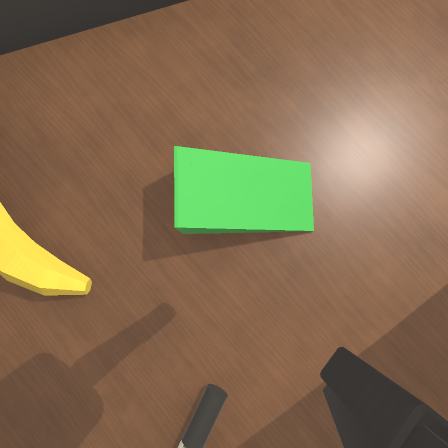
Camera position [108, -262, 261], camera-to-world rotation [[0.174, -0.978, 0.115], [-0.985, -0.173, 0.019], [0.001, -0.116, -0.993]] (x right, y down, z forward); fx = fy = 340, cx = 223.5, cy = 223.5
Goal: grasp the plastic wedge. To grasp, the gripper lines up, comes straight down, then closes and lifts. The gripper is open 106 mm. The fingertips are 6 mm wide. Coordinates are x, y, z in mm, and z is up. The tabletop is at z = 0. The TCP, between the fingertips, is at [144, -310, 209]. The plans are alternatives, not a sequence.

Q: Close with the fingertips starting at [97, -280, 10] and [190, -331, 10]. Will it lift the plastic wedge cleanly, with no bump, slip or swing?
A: No

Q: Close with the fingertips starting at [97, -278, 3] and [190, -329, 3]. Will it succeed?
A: No

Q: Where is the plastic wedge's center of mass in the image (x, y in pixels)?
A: [228, 194]
